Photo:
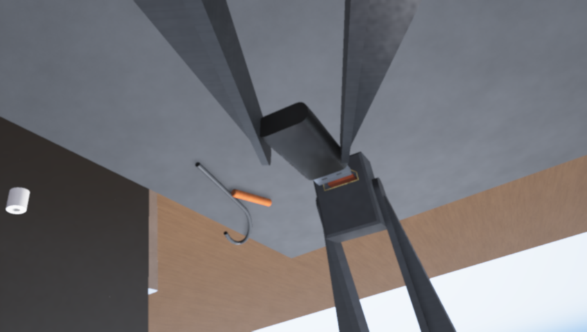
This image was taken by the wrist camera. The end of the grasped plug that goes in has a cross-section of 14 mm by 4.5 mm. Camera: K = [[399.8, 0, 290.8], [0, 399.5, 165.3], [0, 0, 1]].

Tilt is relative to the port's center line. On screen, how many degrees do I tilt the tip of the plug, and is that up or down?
6°, up
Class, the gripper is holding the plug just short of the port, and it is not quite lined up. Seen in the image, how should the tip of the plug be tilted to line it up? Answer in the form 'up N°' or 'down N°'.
up 6°
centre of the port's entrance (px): (339,179)
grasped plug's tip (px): (334,175)
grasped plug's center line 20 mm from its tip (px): (315,155)
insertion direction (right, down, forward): [0.42, 0.28, 0.86]
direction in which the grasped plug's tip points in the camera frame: [0.44, 0.39, 0.81]
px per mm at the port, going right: 2.3
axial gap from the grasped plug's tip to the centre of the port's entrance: 6.3 mm
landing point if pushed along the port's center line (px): (339,179)
